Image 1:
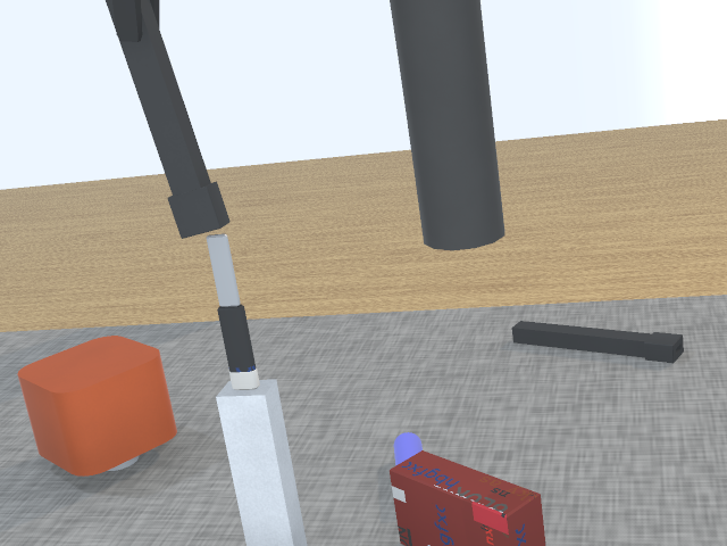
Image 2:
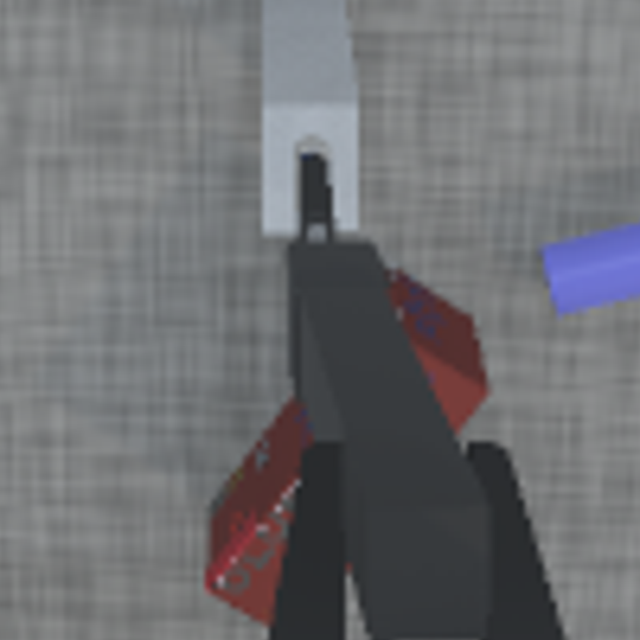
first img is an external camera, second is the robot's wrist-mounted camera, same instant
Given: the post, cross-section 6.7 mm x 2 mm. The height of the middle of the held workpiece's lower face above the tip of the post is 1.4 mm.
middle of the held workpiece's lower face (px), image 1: [206, 230]
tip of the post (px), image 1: [216, 234]
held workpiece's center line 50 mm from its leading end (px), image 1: [151, 69]
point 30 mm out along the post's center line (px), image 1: [197, 136]
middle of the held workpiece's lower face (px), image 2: [330, 306]
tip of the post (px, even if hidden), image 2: [323, 331]
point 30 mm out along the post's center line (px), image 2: [333, 462]
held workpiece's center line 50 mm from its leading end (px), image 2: [382, 446]
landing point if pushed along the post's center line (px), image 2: [330, 301]
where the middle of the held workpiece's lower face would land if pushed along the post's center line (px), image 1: [207, 235]
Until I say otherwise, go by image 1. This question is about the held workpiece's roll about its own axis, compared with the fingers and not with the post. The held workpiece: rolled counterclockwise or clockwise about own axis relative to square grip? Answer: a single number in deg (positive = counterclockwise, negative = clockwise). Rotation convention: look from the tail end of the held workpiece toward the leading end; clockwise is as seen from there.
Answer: 0
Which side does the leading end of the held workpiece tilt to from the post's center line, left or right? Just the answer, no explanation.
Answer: right
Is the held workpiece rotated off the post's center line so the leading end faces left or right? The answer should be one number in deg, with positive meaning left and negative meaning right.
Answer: -7
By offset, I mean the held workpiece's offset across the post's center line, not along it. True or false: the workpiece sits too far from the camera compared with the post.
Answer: True
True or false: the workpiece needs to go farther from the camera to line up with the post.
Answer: False
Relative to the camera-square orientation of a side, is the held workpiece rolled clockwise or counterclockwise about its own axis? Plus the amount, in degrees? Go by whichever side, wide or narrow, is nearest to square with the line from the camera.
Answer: clockwise, 26°
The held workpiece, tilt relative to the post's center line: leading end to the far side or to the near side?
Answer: near side
